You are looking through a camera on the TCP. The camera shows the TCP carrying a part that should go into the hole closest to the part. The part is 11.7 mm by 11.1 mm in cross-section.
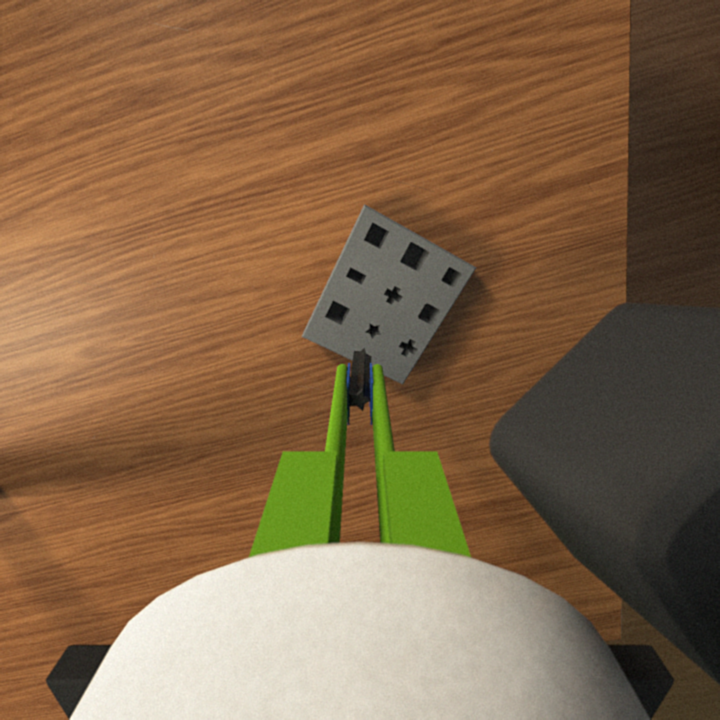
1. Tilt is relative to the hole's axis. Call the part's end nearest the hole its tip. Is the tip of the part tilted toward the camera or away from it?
away

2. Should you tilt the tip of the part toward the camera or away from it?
toward

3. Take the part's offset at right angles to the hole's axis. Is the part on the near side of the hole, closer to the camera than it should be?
Yes

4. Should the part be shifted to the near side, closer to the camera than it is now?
No
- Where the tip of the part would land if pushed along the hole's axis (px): (361, 328)
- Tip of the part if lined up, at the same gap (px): (376, 358)
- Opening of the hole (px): (373, 330)
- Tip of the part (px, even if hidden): (361, 355)

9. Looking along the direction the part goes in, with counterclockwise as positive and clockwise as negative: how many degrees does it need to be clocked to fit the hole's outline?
-27.3°

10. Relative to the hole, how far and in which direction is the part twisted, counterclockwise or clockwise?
It's twisted 27.3° counterclockwise.

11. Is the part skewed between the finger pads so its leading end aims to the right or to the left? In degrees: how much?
1.4 degrees right

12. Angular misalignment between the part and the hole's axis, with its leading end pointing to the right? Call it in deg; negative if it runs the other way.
1.1
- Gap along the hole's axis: 57.1 mm
